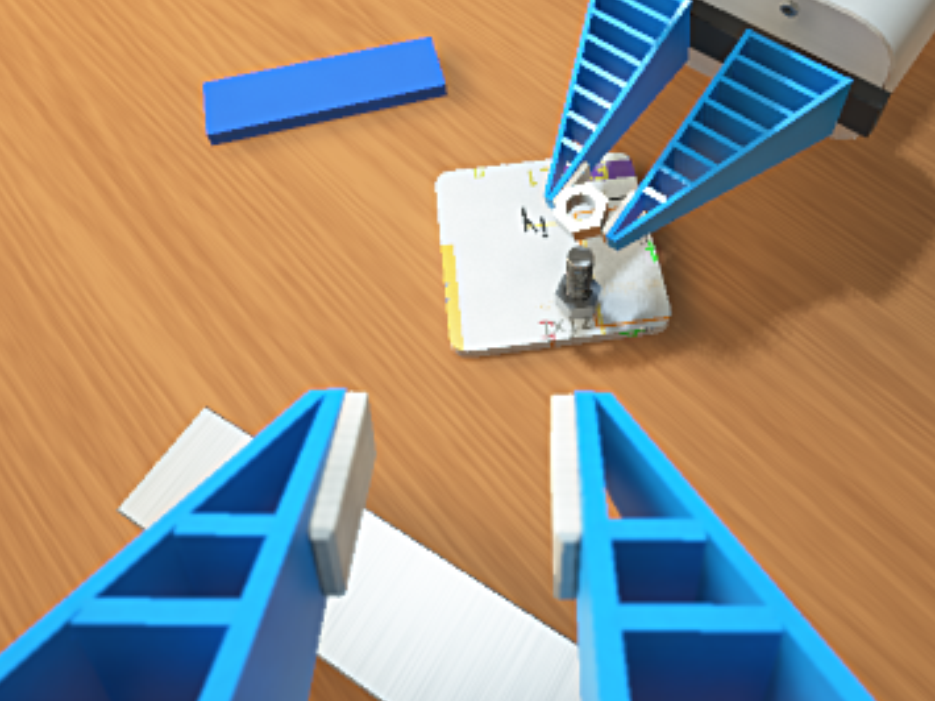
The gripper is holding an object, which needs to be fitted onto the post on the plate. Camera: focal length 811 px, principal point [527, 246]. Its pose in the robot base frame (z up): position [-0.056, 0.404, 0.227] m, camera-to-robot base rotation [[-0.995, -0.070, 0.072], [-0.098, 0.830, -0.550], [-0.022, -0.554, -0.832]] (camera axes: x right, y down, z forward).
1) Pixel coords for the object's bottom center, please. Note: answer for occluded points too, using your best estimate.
[583, 218]
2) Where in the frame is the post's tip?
[580, 256]
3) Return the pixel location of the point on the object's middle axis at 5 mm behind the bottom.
[581, 210]
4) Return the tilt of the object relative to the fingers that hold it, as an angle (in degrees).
88
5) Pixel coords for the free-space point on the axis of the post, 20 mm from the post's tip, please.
[582, 215]
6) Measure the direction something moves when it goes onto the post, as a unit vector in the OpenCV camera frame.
[0.02, 0.55, 0.83]
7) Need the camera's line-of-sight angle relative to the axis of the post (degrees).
33
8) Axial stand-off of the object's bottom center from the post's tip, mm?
16.9 mm
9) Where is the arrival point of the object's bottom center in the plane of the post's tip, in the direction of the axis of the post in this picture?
[581, 252]
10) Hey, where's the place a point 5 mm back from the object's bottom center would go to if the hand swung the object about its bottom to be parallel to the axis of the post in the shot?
[583, 207]
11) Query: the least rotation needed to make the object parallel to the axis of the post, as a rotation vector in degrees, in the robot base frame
[10, -8, 0]
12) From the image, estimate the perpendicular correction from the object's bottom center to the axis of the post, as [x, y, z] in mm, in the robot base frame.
[0.1, 1.3, 0.0]
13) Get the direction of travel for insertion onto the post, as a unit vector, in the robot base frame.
[0.00, 0.00, -1.00]
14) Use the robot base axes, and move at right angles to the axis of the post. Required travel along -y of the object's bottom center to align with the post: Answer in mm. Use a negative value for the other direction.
-1.3
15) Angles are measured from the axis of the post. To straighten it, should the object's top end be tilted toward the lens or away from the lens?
Away from the lens, 10 degrees.
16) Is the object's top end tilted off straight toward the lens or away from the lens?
Toward the lens, 10 degrees.
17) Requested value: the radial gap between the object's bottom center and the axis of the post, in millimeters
1.3
